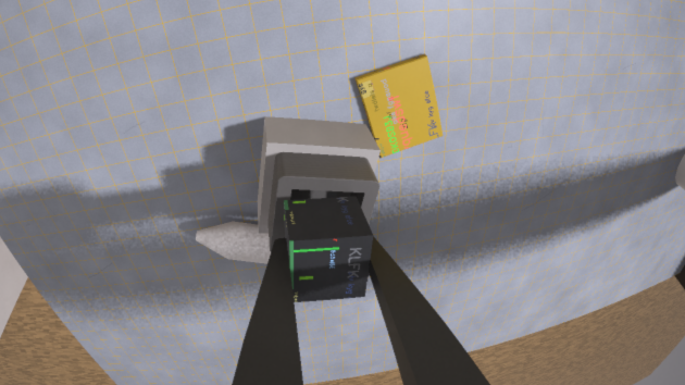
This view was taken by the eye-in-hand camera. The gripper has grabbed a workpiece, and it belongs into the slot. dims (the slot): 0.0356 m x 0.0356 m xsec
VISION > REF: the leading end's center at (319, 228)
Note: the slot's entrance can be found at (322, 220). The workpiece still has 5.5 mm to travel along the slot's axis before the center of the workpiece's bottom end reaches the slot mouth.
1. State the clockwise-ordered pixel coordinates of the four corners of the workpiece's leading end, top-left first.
(283, 200), (355, 195), (351, 253), (285, 258)

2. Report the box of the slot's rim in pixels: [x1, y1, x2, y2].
[283, 189, 365, 247]

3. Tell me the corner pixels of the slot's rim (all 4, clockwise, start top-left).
(291, 189), (365, 192), (349, 247), (283, 245)

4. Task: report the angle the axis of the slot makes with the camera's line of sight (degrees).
41 deg

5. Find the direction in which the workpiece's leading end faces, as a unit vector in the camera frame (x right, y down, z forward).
[0.00, -0.49, 0.87]

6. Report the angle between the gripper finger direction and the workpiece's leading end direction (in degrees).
0 deg

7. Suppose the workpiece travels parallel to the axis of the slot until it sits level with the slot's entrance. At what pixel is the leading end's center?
(318, 221)

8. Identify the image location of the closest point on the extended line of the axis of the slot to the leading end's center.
(324, 227)

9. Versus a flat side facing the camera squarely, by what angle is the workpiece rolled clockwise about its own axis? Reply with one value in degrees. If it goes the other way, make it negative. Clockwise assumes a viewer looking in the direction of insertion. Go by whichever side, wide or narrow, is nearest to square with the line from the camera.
13

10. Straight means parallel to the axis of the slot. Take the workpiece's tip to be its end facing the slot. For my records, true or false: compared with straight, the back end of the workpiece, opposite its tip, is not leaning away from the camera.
True

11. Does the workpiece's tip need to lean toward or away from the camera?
It needs to lean toward the camera.

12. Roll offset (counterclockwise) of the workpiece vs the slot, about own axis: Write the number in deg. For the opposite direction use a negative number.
7

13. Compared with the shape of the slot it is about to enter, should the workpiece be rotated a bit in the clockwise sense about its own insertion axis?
Yes

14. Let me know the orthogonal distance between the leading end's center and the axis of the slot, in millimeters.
2.5 mm
